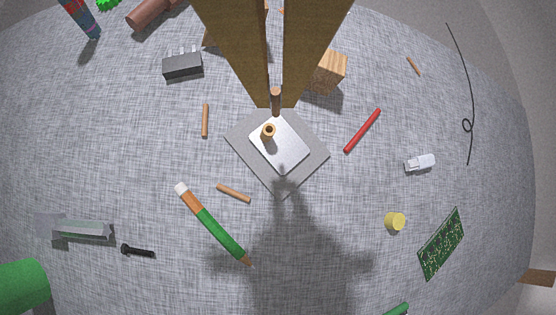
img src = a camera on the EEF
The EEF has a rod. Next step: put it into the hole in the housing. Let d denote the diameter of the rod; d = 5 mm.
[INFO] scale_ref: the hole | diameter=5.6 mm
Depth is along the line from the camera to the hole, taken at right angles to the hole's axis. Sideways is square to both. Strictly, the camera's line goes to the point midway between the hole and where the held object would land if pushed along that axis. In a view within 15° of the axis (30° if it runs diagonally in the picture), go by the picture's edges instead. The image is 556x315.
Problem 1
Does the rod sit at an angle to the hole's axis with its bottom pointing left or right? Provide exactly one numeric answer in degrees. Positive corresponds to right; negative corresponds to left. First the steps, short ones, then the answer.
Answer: Bottom at (275, 113)
20 mm back along its center line: (275, 98)
If it were straight, that would be at (282, 100)
The difference has a component of 6.9 px left
At about 1.92 px/mm, that's 6.9 / 1.92 = 3.6 mm
Its top leans asin(3.6 / 20) = 10° that way, so its bottom points right
Answer: 10
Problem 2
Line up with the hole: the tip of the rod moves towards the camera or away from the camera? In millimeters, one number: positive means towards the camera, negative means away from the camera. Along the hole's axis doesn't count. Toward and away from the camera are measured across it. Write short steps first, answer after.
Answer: Bottom at (275, 113), hole at (269, 129)
Gap along the axis ≈ 28.8 mm
Pushed straight in, it lands at (269, 127)
Its miss has a component of 1.6 px away from the camera
Scale that way ≈ 1.3 px/mm
Offset = 1.6 / 1.3 = 1.2 mm
Answer: 1.2
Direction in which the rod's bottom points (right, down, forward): [0.00, 0.20, 0.98]
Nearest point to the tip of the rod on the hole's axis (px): (275, 115)
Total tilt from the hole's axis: 10°
